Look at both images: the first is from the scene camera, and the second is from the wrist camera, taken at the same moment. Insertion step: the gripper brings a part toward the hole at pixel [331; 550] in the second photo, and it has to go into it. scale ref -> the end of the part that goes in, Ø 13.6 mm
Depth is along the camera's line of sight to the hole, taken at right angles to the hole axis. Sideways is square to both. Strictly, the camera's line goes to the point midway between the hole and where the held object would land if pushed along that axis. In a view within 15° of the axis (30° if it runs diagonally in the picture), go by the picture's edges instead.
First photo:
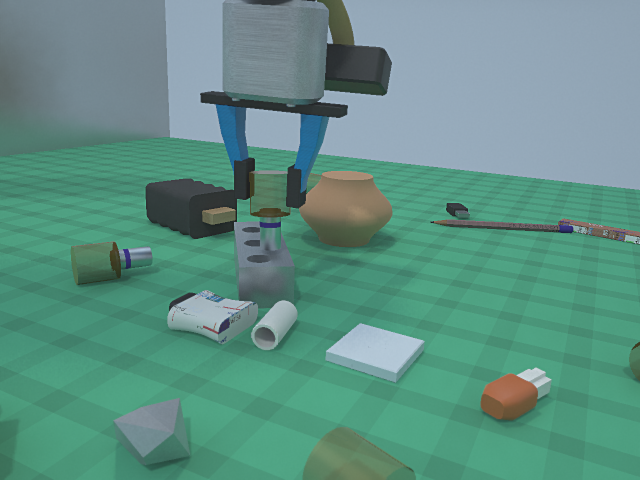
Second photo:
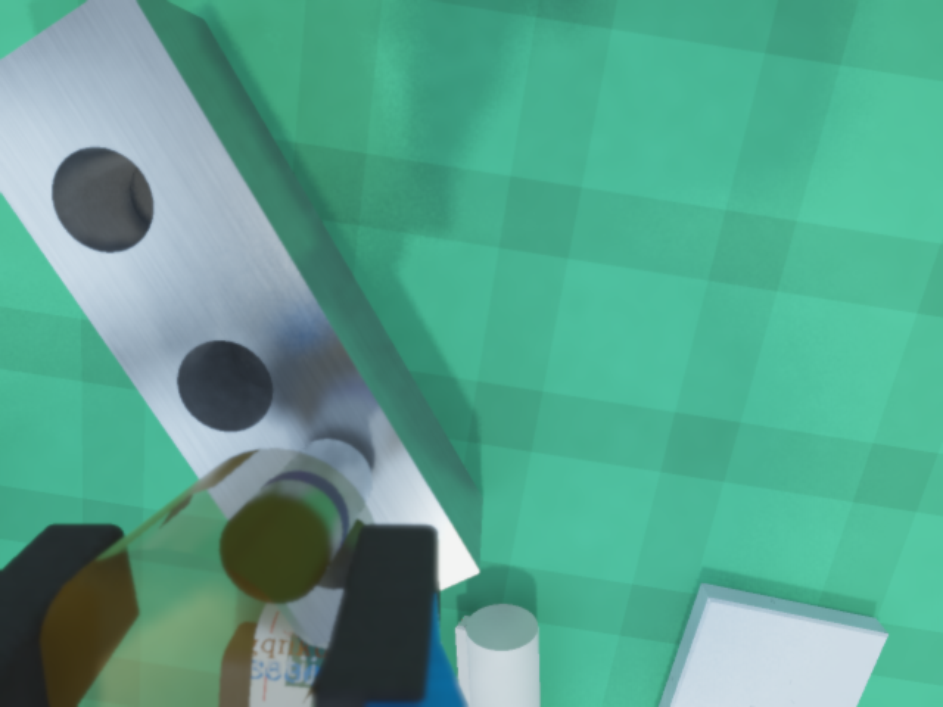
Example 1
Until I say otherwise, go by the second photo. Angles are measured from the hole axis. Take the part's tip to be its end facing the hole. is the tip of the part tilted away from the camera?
yes

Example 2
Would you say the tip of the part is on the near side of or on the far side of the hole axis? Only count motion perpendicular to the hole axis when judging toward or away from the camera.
near side

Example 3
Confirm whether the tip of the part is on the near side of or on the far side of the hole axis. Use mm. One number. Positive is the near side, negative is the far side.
13.8

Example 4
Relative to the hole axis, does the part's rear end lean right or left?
left

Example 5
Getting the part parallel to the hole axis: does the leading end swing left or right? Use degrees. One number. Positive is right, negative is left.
-4
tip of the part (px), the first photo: (270, 248)
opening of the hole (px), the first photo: (259, 258)
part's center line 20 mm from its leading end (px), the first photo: (270, 217)
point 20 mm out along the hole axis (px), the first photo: (259, 227)
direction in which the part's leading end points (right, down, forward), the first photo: [-0.01, 0.98, 0.21]
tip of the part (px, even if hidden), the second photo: (331, 478)
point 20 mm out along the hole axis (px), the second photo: (298, 626)
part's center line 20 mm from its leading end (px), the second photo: (287, 534)
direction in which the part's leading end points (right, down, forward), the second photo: [0.09, -0.20, 0.98]
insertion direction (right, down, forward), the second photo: [0.04, -0.27, 0.96]
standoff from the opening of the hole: 2.8 mm
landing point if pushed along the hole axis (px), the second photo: (335, 470)
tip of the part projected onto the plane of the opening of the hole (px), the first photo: (270, 252)

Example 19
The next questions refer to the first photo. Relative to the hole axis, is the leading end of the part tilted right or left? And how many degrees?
1° right
